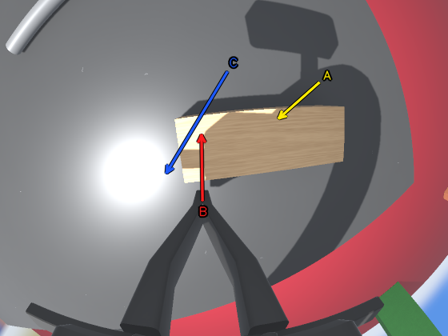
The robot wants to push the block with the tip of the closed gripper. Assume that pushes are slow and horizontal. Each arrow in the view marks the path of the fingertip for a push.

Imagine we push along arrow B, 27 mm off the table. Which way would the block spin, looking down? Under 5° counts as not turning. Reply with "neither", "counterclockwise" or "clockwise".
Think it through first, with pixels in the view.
The push goes from (202, 200) to (201, 135).
In the view, it goes mostly up.
The center of mass is at (264, 137). Projected to the push's height, it's at (268, 139).
The push's line passes left of the center of mass.
Pushing up, left of the center of mass, turns it clockwise.
Answer: clockwise
